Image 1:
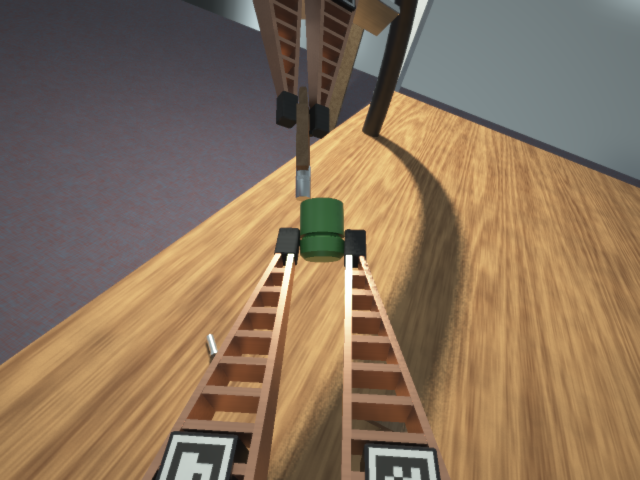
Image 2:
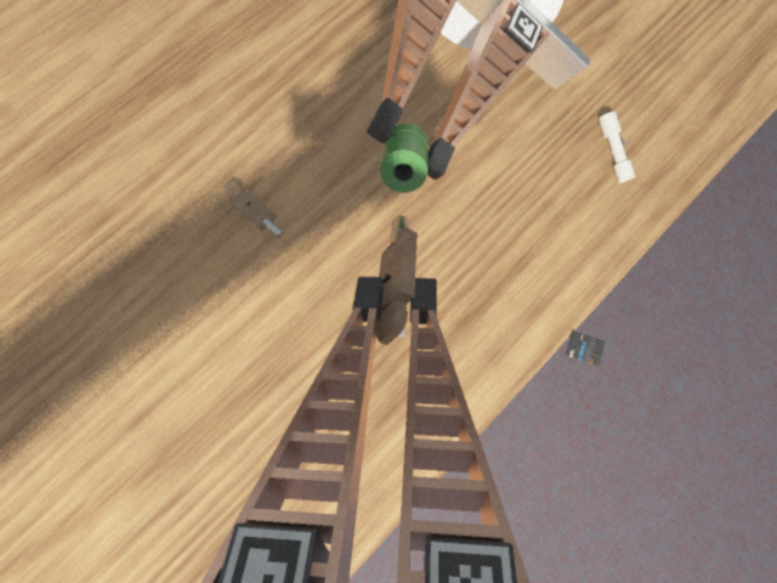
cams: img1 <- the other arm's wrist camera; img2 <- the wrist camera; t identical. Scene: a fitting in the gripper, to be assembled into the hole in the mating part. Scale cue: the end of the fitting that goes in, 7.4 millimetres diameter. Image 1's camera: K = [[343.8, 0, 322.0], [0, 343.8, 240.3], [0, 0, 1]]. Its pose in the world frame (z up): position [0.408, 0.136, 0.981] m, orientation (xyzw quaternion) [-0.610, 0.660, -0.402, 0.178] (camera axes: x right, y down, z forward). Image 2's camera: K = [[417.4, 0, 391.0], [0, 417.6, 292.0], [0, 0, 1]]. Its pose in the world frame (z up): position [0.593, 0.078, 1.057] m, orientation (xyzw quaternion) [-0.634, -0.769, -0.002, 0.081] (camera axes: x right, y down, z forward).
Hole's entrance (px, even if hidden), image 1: (321, 204)
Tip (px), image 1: (303, 198)
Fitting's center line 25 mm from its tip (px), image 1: (303, 151)
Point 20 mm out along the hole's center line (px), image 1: (321, 162)
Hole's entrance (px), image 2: (403, 172)
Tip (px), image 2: (401, 222)
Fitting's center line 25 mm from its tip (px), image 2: (397, 264)
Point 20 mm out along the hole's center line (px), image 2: (400, 202)
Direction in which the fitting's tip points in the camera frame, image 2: [0.07, -0.73, 0.68]
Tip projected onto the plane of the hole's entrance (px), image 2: (402, 210)
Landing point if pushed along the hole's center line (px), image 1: (303, 215)
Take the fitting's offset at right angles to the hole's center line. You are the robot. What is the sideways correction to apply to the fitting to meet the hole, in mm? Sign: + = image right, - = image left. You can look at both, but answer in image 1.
+8.6 mm
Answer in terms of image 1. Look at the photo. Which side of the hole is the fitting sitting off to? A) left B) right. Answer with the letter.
A
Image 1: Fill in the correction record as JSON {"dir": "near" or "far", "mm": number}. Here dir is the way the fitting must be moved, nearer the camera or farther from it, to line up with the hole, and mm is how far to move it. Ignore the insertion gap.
{"dir": "near", "mm": 15.8}
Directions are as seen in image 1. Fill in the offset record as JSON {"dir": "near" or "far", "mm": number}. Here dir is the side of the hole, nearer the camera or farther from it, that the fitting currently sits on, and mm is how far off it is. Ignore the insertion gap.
{"dir": "far", "mm": 15.8}
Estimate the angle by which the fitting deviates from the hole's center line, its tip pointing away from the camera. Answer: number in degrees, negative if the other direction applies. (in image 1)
0
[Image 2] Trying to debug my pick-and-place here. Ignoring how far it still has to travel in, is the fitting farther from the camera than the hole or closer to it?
Farther
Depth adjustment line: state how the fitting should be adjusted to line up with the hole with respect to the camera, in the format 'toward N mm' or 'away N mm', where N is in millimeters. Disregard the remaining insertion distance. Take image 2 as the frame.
toward 17.9 mm
